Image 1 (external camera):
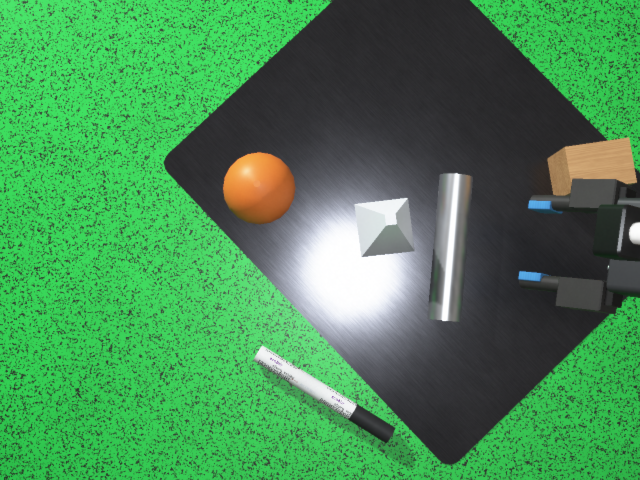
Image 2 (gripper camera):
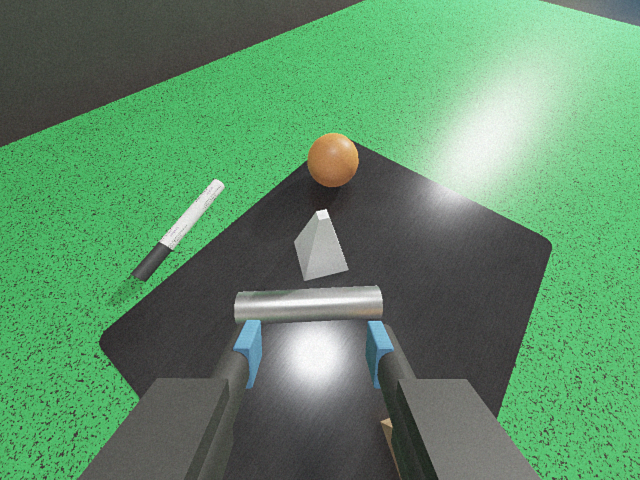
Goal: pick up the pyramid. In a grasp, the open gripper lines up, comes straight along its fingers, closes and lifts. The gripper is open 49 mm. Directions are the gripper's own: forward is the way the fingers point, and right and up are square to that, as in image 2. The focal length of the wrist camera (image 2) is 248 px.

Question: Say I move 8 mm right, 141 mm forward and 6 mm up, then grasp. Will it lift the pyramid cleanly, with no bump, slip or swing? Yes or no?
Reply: Yes

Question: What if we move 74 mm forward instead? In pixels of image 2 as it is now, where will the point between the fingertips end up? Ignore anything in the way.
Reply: (314, 277)

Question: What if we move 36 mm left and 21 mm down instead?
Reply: (239, 376)
